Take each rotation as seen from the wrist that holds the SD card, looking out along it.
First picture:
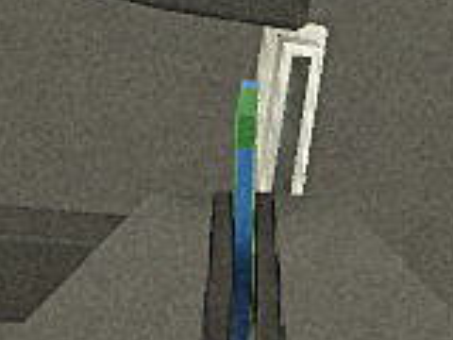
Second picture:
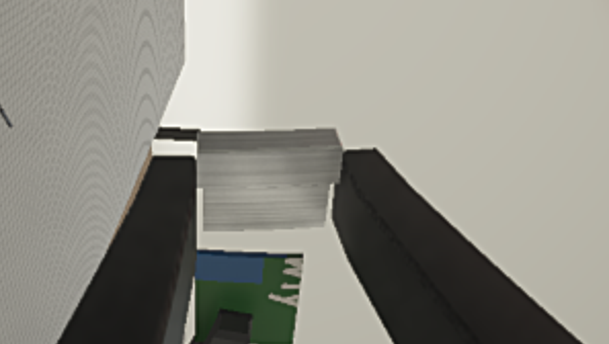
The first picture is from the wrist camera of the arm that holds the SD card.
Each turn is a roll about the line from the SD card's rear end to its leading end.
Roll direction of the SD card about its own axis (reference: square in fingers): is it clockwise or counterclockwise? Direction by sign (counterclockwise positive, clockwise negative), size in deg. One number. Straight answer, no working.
-2
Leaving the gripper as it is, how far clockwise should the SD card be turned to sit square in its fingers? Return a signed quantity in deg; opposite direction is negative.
-2
